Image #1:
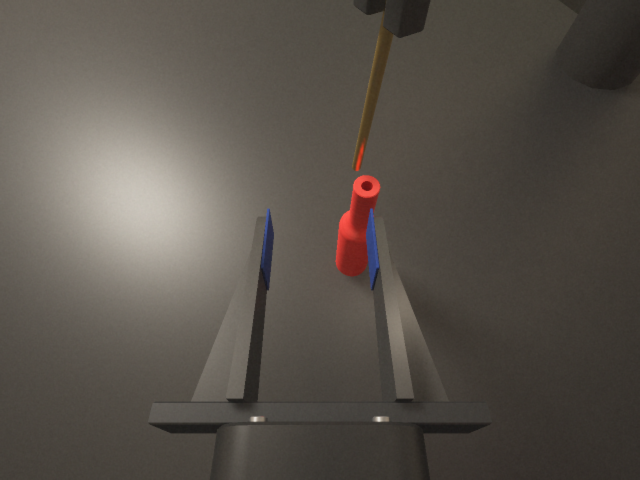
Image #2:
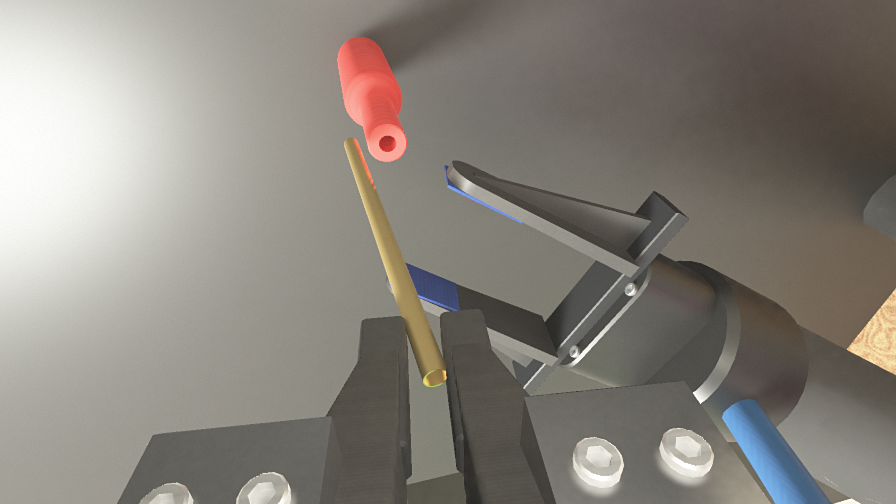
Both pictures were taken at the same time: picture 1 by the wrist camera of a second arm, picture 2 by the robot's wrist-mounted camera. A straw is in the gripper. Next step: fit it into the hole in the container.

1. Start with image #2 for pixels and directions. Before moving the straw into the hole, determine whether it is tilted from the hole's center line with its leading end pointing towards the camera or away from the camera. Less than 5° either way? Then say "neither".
neither

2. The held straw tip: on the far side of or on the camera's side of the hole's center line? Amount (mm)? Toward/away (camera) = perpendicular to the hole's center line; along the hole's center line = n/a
2.6 mm to the camera's side

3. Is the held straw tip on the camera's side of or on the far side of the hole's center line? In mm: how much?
2.6 mm to the camera's side

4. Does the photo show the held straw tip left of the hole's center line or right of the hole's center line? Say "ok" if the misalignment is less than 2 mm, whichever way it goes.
Left

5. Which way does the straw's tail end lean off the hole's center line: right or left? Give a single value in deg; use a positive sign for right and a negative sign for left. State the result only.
4

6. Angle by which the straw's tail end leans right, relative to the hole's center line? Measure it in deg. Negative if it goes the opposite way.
4

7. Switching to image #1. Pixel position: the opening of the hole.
(367, 185)

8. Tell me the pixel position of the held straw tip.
(356, 166)

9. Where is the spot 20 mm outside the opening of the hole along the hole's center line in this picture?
(372, 159)

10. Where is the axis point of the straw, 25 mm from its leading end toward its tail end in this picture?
(363, 134)

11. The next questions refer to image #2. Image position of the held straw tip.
(350, 144)

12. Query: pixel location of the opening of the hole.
(387, 143)

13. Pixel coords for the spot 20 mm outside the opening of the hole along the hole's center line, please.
(396, 172)

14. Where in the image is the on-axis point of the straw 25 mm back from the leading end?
(364, 182)

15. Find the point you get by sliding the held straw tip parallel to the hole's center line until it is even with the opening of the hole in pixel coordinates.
(350, 143)

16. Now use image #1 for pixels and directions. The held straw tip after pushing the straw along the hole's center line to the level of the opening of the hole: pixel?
(356, 167)

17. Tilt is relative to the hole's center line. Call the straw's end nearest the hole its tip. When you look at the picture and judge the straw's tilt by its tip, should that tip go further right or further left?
The tip should go further right.

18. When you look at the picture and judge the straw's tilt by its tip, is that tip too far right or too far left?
The tip is too far left.
